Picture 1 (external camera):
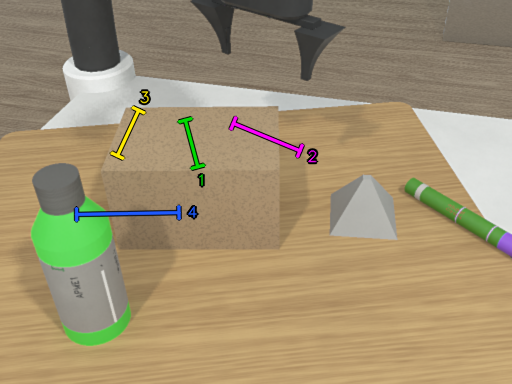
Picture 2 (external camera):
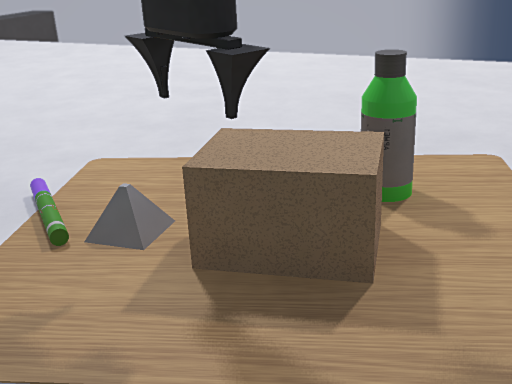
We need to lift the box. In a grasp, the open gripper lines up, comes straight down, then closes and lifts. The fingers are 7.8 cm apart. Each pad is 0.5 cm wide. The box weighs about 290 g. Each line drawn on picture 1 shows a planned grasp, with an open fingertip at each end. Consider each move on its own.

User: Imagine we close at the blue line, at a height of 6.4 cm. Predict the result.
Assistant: The fingers miss it, and close on air.

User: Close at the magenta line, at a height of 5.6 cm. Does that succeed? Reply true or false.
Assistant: false
